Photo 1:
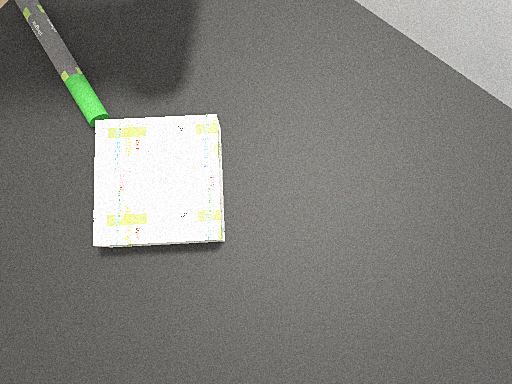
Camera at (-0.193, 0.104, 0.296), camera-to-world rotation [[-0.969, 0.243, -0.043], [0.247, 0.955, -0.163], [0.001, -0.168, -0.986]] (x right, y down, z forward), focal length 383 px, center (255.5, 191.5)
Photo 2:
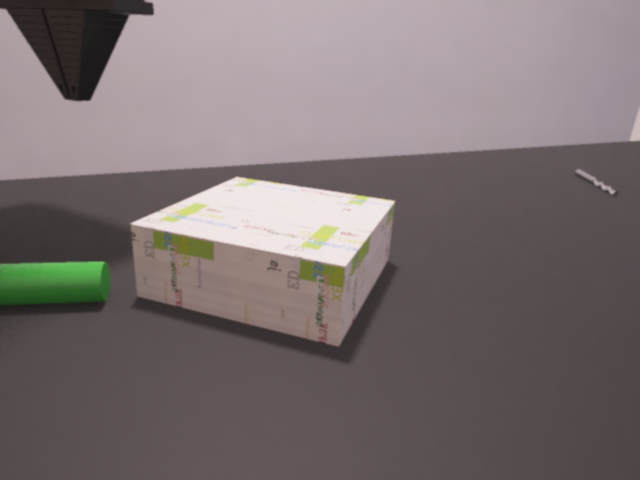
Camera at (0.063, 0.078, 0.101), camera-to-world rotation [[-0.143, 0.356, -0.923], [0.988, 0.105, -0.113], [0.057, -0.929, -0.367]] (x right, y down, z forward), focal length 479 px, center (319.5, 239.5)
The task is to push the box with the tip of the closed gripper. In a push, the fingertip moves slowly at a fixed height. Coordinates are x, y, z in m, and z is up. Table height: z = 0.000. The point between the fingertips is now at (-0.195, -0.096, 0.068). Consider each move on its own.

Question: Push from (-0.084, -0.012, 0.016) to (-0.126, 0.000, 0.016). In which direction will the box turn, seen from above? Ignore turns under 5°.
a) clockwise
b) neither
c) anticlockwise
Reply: a

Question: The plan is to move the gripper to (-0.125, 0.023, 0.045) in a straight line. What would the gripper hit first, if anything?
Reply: Nothing
